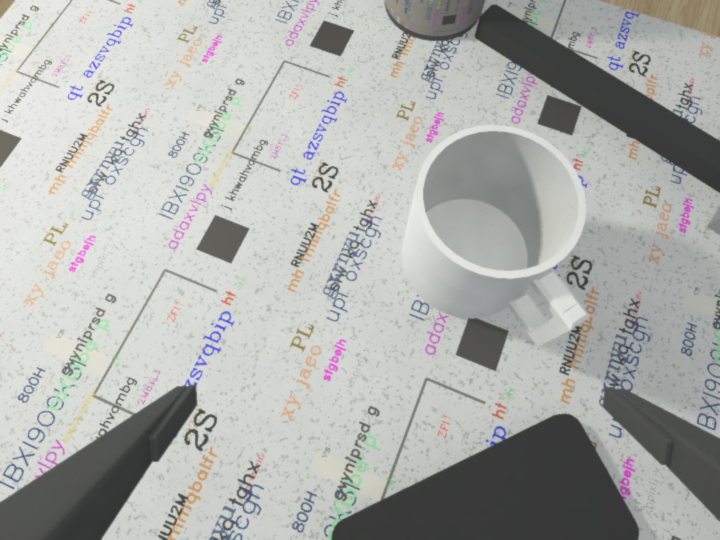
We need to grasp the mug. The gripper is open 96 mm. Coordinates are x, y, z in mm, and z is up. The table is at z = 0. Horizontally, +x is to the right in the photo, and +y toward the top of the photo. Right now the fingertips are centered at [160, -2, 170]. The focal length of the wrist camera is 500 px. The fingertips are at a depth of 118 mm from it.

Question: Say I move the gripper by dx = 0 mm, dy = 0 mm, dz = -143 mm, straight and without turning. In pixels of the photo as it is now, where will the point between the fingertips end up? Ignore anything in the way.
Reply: [377, 418]

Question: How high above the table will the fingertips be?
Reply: 27 mm

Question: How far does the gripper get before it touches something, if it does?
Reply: All the way
